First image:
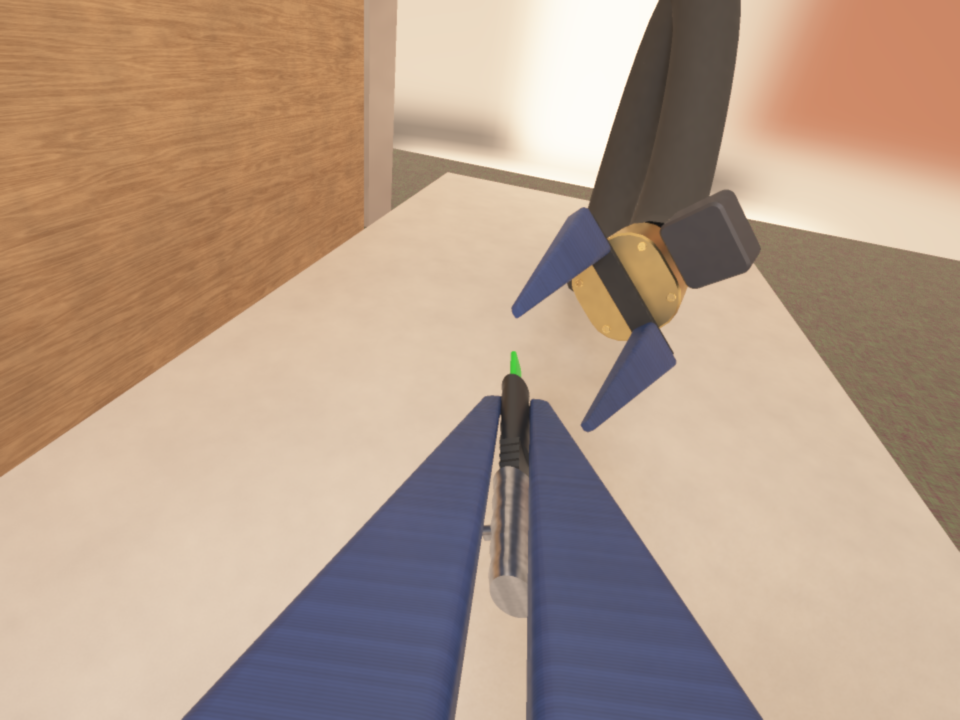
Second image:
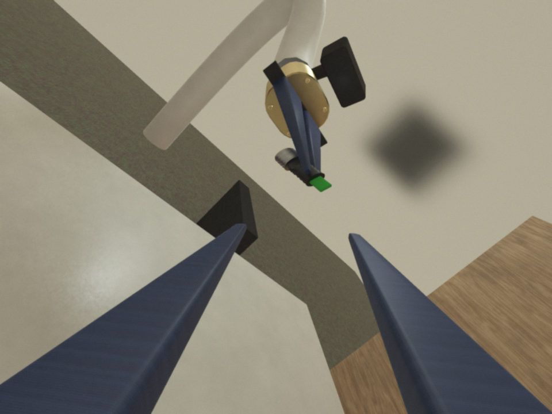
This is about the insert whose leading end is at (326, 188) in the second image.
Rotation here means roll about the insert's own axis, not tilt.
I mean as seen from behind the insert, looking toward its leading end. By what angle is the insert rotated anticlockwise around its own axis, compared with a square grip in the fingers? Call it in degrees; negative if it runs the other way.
+15.6
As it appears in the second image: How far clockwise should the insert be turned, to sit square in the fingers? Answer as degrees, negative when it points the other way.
-15.6
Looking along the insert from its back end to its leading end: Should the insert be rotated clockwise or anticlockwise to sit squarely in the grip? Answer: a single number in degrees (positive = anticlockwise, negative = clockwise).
-15.6
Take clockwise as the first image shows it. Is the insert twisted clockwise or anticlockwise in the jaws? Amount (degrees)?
anticlockwise, 15.6°
